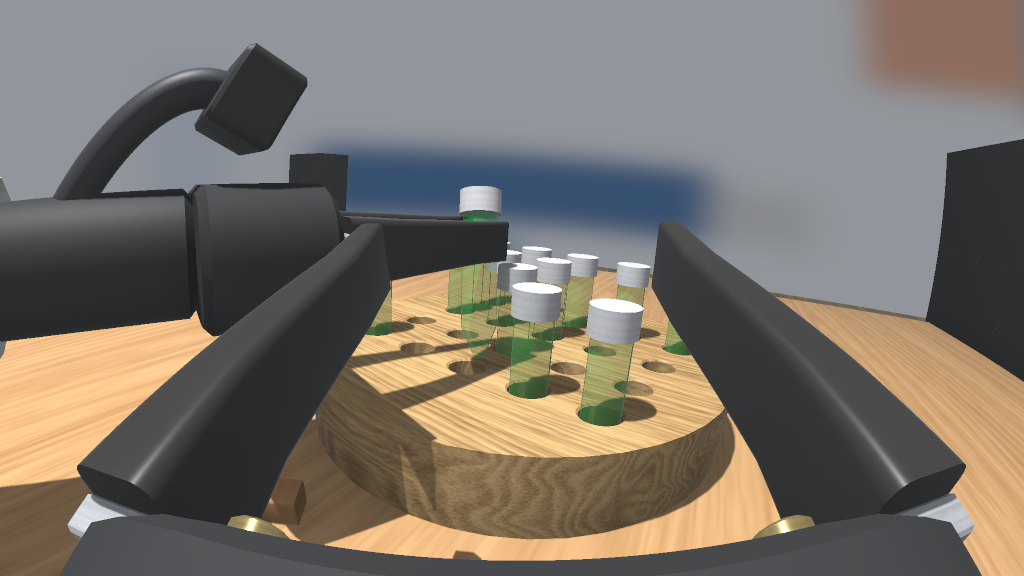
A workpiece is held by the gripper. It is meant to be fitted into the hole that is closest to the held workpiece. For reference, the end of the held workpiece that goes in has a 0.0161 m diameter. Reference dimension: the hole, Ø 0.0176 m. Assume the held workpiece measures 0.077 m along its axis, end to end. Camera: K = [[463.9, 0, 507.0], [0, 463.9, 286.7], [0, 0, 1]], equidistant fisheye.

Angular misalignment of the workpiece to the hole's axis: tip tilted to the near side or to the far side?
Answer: near side

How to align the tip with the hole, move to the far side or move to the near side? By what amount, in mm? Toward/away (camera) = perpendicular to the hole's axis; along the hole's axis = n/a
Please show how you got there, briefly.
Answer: Tip at [478, 358], hole at [467, 366]
Gap along the axis ≈ 3.9 mm
Pushed straight in, it lands at [478, 366]
Its miss has a component of 0.3 px to the far side
Scale that way ≈ 0.83 px/mm
Offset = 0.3 / 0.83 = 0.4 mm
=> 0.4 mm to the near side

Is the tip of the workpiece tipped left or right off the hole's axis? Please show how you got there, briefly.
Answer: Tip at [478, 358]
50 mm back along its center line: [479, 248]
If it were straight, that would be at [484, 248]
The difference has a component of 5.0 px left
At about 2.27 px/mm, that's 5.0 / 2.27 = 2.2 mm
Its top leans asin(2.2 / 50) = 3° that way, so its tip points right
=> right

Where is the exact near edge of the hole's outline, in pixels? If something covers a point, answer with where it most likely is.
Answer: [467, 373]

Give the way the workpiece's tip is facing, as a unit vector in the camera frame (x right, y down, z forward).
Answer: [-0.01, 1.00, -0.06]

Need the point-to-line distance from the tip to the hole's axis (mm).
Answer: 4.8

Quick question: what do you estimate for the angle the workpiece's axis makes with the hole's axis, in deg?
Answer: 16
